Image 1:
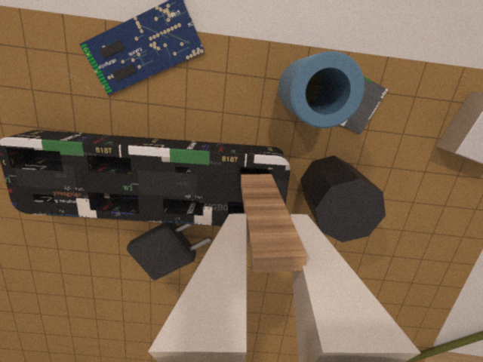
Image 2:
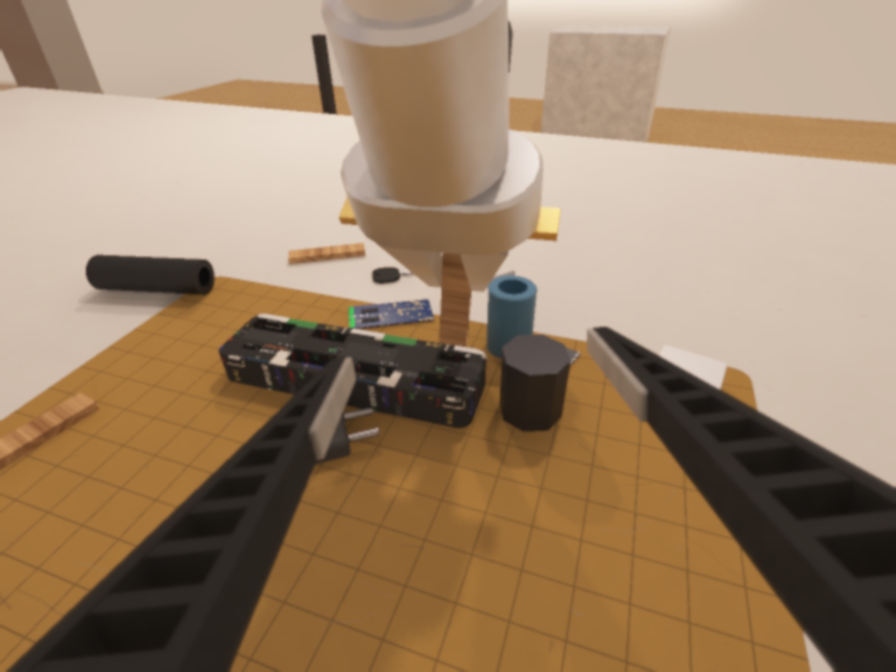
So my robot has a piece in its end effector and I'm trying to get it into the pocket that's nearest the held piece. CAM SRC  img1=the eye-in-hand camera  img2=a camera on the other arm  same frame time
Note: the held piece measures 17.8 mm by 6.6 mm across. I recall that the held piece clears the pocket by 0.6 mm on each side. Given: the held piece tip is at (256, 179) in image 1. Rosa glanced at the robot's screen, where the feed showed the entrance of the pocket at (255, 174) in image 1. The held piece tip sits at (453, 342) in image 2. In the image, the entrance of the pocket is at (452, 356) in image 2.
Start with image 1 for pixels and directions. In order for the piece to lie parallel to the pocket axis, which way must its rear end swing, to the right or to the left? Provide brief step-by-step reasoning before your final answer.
Tip at (256, 179)
50 mm back along its center line: (268, 224)
If it were straight, that would be at (260, 223)
The difference has a component of 8.3 px to the right
At about 2.42 px/mm, that's 8.3 / 2.42 = 3.4 mm
Its rear end leans asin(3.4 / 50) = 4° that way, so its tip points to the left
=> left

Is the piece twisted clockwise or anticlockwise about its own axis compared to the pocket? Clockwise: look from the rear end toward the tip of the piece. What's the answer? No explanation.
anticlockwise
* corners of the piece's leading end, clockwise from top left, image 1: (240, 174), (271, 173), (270, 184), (240, 184)
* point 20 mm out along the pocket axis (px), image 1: (256, 187)
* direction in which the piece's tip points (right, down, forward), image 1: [-0.07, -0.37, 0.93]
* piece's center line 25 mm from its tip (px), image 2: (455, 310)
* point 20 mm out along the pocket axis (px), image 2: (452, 332)
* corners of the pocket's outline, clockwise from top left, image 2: (440, 350), (468, 355), (465, 362), (437, 357)
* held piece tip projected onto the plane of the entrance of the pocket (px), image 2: (453, 355)
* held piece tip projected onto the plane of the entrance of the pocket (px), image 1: (255, 173)

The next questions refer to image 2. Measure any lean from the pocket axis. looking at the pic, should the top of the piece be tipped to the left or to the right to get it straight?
left
